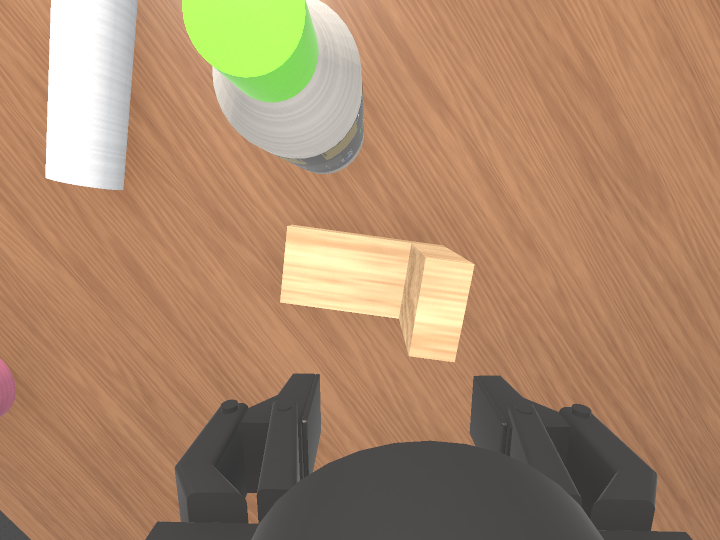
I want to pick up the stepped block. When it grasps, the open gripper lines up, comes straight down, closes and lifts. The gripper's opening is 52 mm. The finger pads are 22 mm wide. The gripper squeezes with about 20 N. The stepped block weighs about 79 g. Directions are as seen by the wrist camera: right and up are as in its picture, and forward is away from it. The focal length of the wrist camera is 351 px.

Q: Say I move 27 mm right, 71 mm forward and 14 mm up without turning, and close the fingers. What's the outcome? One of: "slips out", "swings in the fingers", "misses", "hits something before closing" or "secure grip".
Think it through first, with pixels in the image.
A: Open fingertips: [384, 327] and [479, 328]
Their height above the table: 49 mm
Way in: clear.
The fingers overlap it by 21 mm from their tips.
Width at the pads: 24 mm
Once gripped, the pads press on it head-on.
Weight: about 79 g
Center of mass: [392, 283], 27 mm horizontally from the middle of where it's gripped
The pads can hold that.
Answer: secure grip
